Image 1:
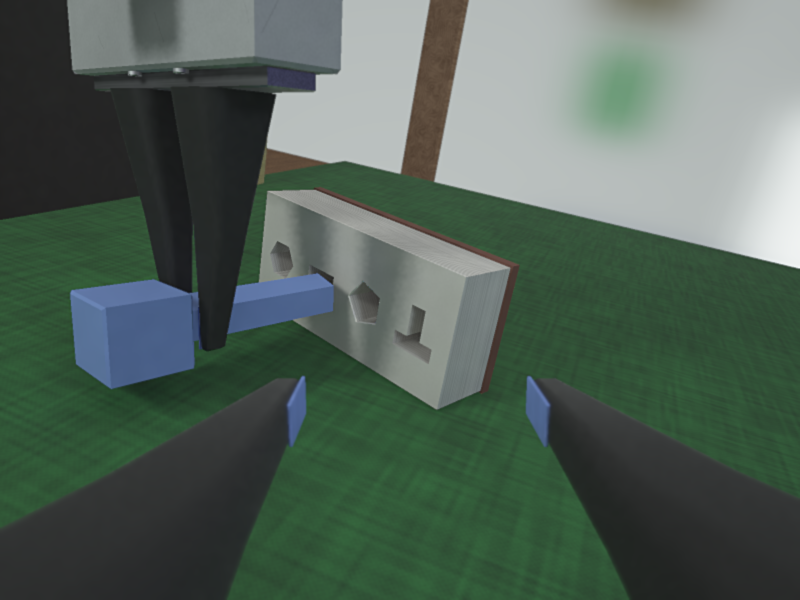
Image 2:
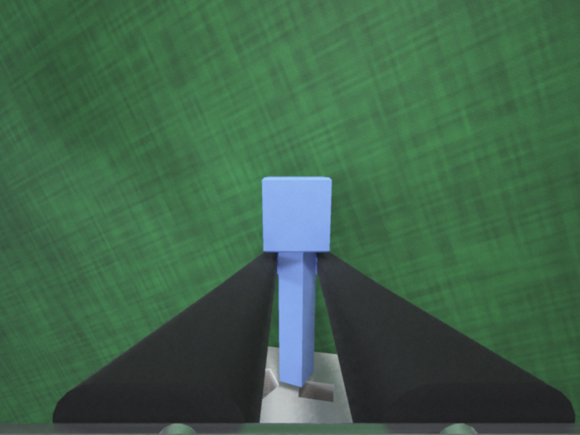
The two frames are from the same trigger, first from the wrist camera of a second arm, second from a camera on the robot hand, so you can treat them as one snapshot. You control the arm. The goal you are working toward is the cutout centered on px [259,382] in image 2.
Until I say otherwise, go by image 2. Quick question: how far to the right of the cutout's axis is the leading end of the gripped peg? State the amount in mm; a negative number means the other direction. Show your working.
Leading end at (295, 371), cutout at (259, 382)
Gap along the axis ≈ 8.9 mm
Pushed straight in, it lands at (295, 385)
Its miss has a component of 35.2 px to the right
Scale that way ≈ 1.75 px/mm
Offset = 35.2 / 1.75 = 20.1 mm
Answer: 20.1
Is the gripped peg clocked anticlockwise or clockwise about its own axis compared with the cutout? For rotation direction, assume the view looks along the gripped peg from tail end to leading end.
Anticlockwise
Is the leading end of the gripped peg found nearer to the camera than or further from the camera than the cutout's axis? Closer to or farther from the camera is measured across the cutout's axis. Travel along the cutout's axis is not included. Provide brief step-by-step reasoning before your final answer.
Image 2: leading end at (295, 371), cutout at (259, 382)
Image 1: leading end at (321, 294), cutout at (364, 304)
Let g be the gap along the axis, d the offset away from image 2's camera, and s the offset to the right in image 2
s ≈ 20.1 mm
In image 2 it looks 3.1 mm out along the axis: 0.71 g + 0.71 d - 0.06 s = 3.1
In image 1 it looks -8.7 mm across the axis (down is positive): 0.95 d - 0.3 s = -8.7
Solving: g = 8.9 mm, d = -2.8 mm
Answer: Nearer
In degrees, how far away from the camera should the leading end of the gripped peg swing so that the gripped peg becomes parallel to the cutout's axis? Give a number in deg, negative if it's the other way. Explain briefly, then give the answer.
If it were straight, the gripped peg would be seen about 47° from end-on
It's seen about 47° from end-on
Its tail end leans 47 - 47 = 0°
Answer: 0
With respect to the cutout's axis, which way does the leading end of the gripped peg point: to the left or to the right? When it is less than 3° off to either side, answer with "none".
none
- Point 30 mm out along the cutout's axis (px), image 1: (314, 314)
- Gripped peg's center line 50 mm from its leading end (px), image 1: (230, 311)
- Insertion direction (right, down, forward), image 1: [0.68, -0.15, 0.72]
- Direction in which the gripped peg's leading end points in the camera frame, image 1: [0.68, -0.15, 0.72]
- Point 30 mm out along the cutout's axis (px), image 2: (258, 336)
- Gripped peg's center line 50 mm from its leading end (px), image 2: (295, 289)
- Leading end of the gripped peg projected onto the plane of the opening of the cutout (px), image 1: (335, 292)
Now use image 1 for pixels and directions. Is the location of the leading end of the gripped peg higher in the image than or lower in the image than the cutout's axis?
Higher
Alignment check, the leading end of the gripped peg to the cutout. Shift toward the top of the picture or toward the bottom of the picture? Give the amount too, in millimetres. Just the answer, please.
Down, 8.4 mm
